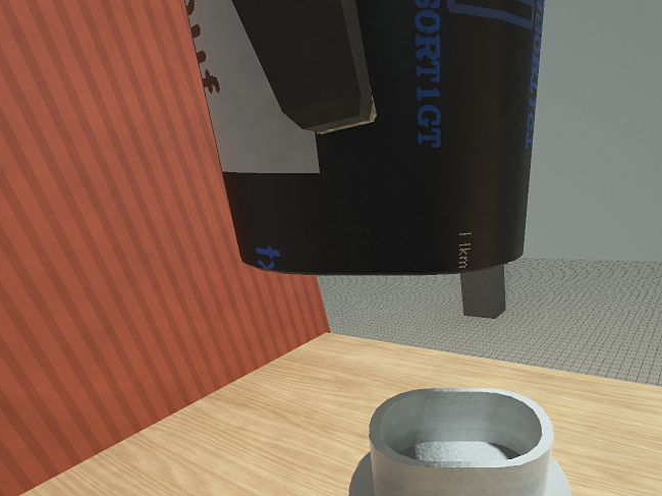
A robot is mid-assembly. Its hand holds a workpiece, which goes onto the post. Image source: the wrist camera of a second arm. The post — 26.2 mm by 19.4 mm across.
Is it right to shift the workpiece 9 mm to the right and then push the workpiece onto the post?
Yes. It's already straight, so go ahead.
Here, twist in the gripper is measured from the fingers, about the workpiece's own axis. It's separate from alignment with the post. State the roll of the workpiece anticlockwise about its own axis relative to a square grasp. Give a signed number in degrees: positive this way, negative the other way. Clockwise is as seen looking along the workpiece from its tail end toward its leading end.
0
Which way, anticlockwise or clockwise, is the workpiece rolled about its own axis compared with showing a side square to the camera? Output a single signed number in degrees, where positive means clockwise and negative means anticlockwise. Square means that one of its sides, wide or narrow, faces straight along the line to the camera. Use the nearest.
8
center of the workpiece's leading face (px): (386, 249)
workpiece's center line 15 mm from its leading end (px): (377, 96)
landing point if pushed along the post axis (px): (397, 424)
